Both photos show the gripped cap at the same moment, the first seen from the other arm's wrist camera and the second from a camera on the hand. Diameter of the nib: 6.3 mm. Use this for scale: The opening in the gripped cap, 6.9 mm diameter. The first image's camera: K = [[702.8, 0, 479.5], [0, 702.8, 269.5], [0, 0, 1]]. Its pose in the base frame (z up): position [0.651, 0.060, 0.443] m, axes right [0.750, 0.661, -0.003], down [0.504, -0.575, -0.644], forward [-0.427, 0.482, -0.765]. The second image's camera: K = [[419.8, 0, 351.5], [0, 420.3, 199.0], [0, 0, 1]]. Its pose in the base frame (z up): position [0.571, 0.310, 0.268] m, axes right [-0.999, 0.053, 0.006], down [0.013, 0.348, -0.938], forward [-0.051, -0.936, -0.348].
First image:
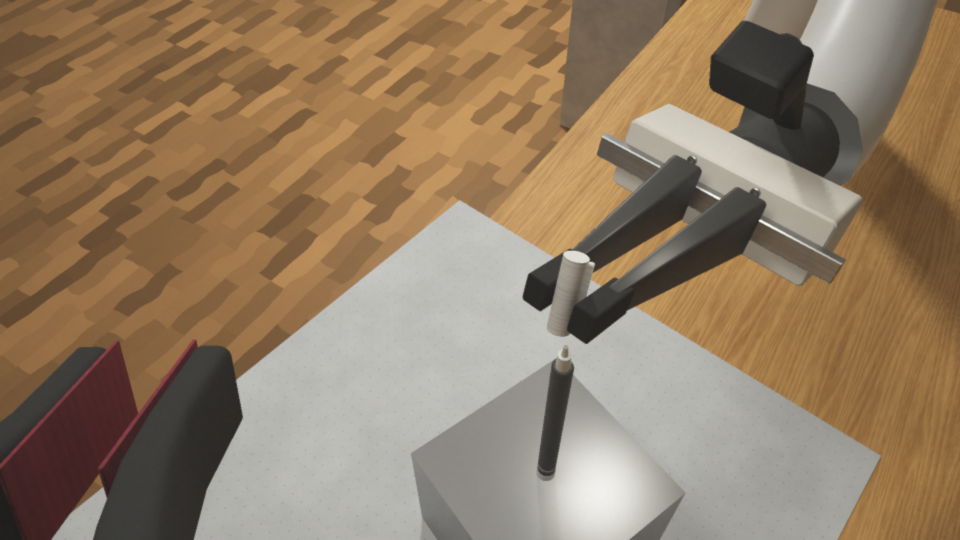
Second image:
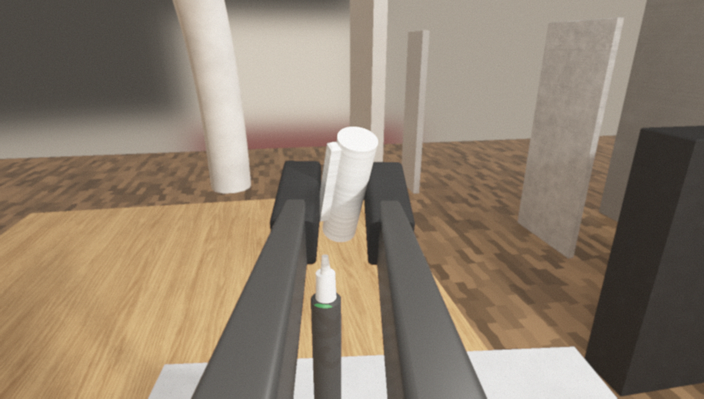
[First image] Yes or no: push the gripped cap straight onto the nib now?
No. Swing the gripped cap's rear end 4.5° left and 24.1° towards the camera, pivoting on its lower end. Shift the gripped cap 4 mm right and 2 mm towards the camera. Then guide it straight on.
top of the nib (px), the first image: [566, 346]
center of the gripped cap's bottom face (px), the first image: [558, 330]
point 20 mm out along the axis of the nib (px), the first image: [570, 317]
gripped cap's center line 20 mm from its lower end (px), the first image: [569, 285]
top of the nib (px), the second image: [325, 256]
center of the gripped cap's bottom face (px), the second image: [338, 229]
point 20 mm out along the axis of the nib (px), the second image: [323, 192]
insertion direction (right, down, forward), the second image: [-0.01, 0.94, 0.35]
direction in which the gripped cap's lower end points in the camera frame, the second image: [-0.16, 0.72, 0.68]
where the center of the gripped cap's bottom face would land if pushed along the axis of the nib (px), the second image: [339, 254]
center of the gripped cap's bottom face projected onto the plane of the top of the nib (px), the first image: [556, 342]

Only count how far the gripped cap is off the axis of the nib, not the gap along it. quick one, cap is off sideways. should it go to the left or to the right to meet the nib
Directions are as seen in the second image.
to the left

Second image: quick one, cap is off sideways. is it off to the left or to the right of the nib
to the right

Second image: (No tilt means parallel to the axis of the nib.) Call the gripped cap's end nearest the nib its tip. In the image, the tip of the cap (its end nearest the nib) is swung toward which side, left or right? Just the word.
left

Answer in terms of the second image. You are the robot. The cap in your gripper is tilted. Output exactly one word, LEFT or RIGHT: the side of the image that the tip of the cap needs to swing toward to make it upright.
RIGHT
